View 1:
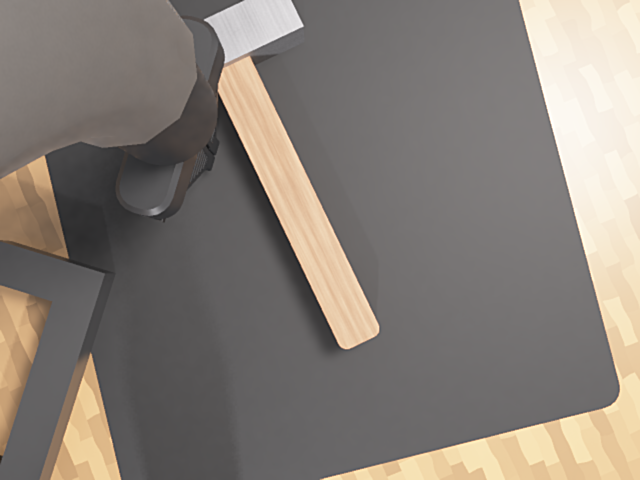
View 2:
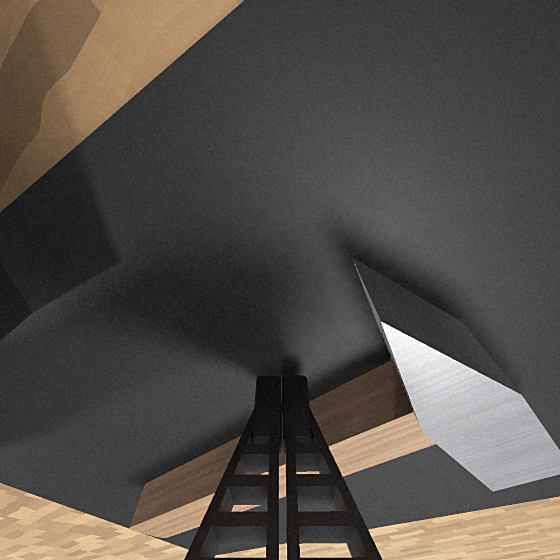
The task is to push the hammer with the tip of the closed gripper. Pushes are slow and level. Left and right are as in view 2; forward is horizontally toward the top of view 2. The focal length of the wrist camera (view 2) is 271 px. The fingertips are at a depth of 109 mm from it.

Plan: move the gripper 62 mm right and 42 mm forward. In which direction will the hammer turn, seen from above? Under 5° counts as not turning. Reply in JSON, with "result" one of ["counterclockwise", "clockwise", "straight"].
{"result": "clockwise"}

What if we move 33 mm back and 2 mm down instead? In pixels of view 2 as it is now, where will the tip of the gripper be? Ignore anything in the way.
(281, 424)

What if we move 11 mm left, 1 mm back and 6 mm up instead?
(253, 399)
